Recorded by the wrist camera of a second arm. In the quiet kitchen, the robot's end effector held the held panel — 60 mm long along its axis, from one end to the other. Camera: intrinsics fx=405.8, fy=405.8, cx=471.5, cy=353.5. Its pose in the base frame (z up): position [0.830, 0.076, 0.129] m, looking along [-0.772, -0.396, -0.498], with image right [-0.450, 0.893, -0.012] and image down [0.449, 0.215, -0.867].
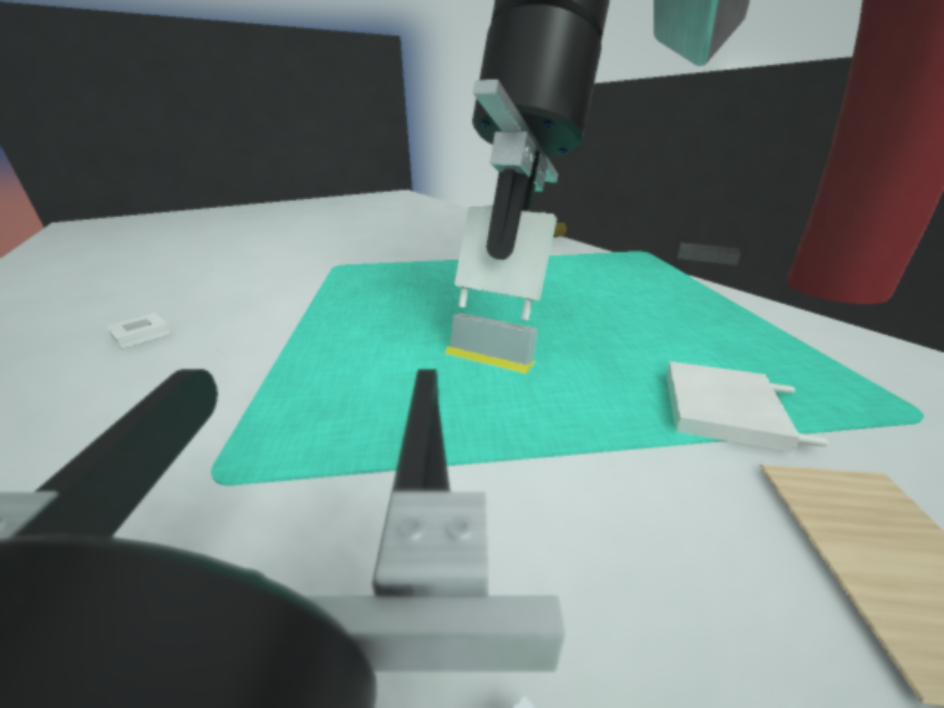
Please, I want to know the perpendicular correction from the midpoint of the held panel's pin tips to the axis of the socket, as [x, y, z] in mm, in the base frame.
[-2.6, 1.2, -0.7]
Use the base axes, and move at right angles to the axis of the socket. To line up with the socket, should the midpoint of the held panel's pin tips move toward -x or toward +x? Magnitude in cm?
Hard to tell from this view: probably between 1.10 cm -x and 0.10 cm -x. I'd look again from closer, or from another side.
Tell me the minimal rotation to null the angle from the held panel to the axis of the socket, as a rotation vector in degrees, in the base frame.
[1, 9, 0]
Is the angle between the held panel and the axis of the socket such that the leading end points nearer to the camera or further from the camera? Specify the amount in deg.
8.2 degrees nearer
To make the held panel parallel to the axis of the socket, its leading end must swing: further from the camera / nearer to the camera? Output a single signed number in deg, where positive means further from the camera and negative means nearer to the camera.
8.2
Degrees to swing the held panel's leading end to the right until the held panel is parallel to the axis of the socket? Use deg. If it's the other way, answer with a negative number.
3.9
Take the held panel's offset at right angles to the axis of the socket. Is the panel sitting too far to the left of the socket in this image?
Yes
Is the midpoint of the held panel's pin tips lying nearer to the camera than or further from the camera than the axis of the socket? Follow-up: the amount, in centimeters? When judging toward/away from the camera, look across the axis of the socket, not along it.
Can't tell exactly from this view: probably between 0.70 cm nearer and 1.30 cm further. A closer look or another angle would help.
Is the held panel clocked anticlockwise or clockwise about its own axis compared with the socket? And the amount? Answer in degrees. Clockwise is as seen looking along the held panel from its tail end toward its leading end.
1.4 degrees anticlockwise
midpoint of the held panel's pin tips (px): (492, 313)
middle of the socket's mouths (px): (494, 321)
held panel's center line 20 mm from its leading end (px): (498, 280)
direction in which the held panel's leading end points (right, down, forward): [-0.18, 0.97, 0.14]
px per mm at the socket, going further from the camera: 0.3
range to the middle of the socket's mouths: 25.1 cm
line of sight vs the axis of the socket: 78.7 degrees
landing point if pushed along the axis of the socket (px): (491, 322)
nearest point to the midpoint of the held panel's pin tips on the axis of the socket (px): (495, 313)
